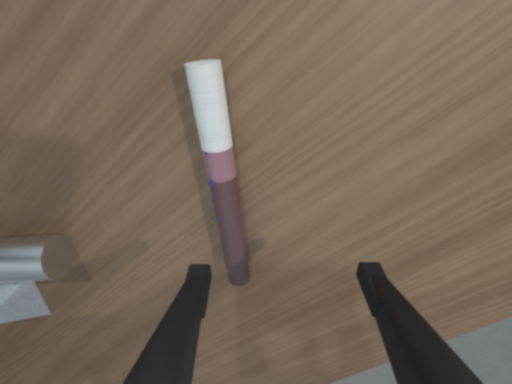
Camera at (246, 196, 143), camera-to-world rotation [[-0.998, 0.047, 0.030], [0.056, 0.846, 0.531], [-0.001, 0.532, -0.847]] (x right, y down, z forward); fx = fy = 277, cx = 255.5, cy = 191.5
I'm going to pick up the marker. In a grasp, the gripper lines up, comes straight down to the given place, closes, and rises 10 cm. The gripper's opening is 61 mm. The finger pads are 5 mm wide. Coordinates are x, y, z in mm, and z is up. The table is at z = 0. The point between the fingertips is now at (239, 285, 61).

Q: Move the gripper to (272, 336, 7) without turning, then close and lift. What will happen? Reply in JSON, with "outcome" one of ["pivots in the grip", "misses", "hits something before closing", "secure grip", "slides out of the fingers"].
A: {"outcome": "secure grip"}

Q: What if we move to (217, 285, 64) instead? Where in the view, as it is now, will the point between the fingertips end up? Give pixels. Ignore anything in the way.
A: (337, 271)

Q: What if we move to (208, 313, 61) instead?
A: (349, 307)

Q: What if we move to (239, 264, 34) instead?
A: (278, 192)

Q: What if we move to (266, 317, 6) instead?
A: (235, 239)

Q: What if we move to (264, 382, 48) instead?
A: (244, 358)

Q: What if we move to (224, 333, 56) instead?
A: (310, 322)
